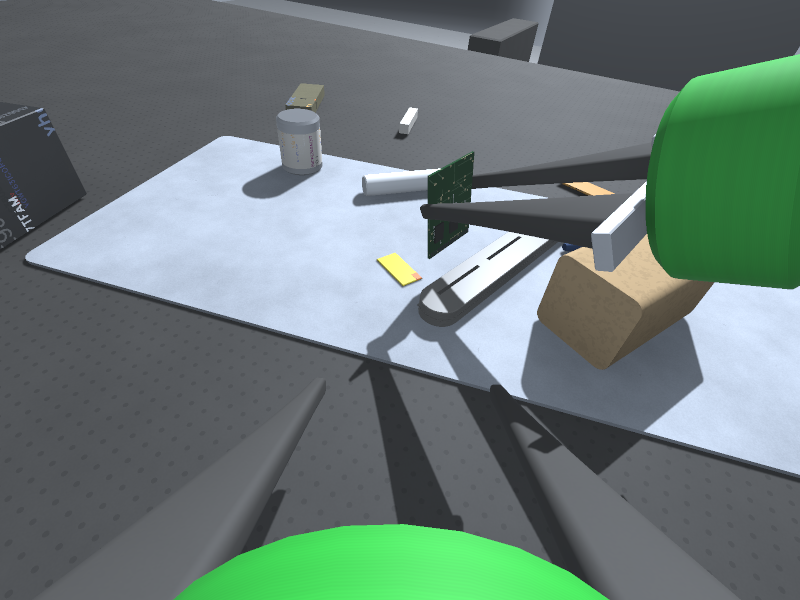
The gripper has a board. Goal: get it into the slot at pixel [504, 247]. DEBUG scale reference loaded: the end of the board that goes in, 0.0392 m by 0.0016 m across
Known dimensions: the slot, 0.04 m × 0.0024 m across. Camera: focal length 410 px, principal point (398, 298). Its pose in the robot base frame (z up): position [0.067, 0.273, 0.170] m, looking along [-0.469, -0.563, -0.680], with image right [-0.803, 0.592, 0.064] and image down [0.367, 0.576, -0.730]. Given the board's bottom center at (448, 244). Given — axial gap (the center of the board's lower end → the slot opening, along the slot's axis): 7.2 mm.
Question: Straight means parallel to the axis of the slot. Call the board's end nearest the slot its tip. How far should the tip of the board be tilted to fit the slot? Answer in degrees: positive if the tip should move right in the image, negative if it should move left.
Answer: -6°

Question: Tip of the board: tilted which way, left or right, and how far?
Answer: 6° to the right

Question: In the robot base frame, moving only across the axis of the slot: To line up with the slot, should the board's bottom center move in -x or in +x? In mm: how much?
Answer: -x, 39 mm

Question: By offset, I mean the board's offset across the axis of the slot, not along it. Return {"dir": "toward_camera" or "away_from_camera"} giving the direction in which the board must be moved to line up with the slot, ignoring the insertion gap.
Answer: {"dir": "away_from_camera"}

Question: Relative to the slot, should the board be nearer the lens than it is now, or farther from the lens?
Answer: Farther

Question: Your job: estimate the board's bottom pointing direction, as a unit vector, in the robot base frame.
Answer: [-0.09, 0.07, -0.99]

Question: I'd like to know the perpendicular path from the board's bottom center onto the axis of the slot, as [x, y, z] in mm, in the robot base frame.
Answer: [-38.7, 15.3, 0.0]
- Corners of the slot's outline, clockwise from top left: (486, 258), (518, 235), (521, 237), (489, 260)
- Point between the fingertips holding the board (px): (447, 196)
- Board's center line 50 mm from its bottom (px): (451, 171)
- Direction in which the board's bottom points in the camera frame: [0.05, 0.73, 0.68]
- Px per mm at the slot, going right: 1.5
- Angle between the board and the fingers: 68°
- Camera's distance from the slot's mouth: 28.9 cm
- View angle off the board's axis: 55°
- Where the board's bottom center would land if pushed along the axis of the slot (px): (447, 253)
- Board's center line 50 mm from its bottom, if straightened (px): (462, 171)
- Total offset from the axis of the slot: 42 mm
